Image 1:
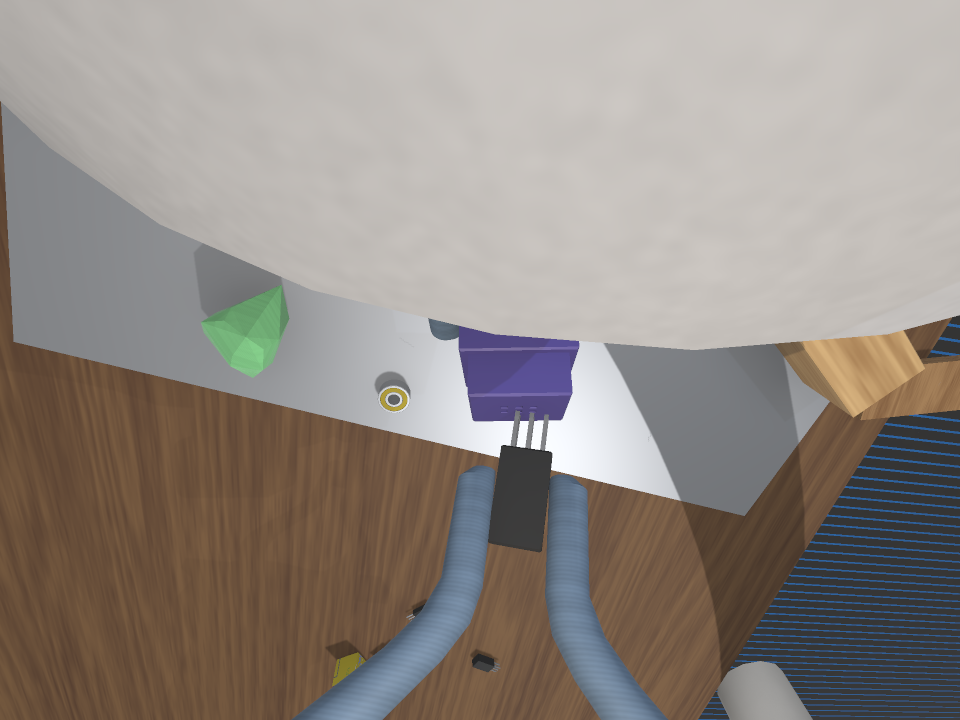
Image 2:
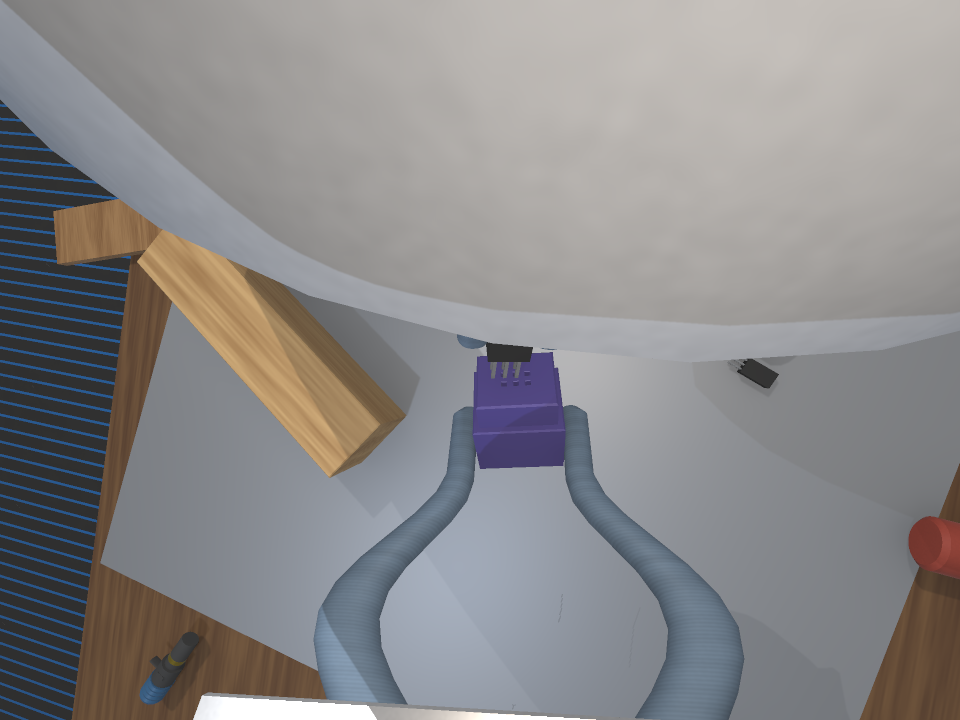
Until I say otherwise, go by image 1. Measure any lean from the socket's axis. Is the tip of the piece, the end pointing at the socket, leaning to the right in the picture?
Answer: Yes

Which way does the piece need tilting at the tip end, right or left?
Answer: Left

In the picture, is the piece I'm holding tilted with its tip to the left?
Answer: No

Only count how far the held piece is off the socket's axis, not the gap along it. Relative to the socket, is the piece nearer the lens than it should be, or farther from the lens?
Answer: Farther

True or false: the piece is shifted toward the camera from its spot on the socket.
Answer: False

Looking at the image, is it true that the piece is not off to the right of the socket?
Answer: No

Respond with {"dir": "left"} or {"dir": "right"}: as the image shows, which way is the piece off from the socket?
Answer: {"dir": "right"}
